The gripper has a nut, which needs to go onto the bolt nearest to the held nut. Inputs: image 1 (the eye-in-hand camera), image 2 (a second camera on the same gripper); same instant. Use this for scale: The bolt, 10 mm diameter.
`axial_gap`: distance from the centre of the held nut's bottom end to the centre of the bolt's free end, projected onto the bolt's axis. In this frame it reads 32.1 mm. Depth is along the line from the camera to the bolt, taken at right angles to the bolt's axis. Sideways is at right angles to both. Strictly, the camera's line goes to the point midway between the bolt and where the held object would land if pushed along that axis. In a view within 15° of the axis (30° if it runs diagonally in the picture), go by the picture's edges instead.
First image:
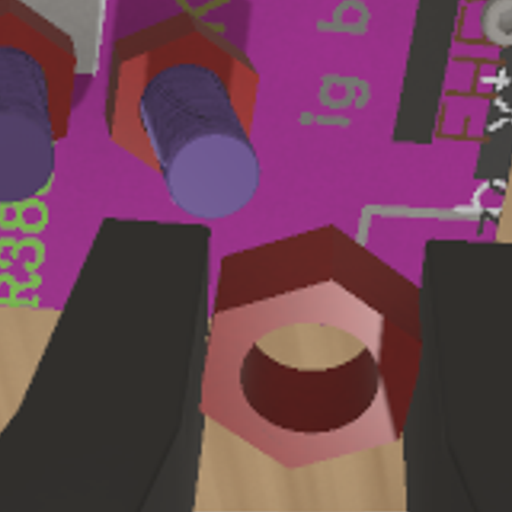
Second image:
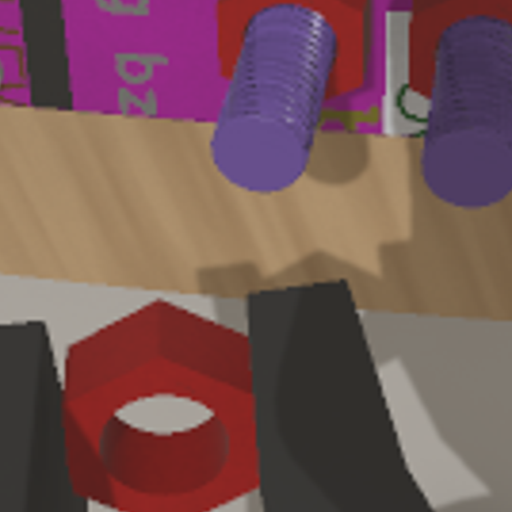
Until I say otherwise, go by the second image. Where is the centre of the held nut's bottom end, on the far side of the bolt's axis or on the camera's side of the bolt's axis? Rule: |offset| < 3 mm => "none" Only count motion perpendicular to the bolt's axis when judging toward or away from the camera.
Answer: none

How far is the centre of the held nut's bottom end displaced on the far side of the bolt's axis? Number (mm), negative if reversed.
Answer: 2

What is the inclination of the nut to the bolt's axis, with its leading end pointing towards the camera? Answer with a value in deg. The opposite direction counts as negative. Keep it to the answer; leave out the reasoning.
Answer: -11

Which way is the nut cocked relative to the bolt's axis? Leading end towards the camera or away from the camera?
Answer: Away

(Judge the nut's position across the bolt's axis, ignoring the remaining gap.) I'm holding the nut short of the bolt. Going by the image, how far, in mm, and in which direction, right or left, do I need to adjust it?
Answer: 2 mm, right

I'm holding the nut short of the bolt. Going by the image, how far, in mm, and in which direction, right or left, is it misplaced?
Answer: 2 mm, left

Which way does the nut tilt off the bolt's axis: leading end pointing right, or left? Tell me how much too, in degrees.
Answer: 10° left

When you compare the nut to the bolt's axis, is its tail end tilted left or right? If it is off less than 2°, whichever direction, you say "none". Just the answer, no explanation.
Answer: Right

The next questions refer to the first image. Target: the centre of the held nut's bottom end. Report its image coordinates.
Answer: (311, 317)

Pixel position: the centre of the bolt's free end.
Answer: (214, 176)

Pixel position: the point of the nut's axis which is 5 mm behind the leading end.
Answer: (310, 353)

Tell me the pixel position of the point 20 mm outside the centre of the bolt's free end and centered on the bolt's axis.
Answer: (251, 263)

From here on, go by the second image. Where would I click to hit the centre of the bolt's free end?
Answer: (258, 155)

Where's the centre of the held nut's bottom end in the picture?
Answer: (164, 385)

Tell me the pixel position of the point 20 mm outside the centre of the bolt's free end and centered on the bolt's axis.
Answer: (219, 287)

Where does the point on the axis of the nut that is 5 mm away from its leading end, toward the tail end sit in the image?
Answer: (164, 420)

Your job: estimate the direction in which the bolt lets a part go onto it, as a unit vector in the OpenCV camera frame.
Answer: [0.22, -0.48, 0.85]

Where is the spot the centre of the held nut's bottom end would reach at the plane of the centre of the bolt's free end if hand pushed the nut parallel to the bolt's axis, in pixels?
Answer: (233, 162)

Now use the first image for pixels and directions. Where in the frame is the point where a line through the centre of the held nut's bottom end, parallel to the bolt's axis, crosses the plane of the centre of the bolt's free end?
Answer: (239, 168)

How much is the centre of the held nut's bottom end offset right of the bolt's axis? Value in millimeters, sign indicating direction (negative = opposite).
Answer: 3

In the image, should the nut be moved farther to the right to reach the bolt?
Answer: No
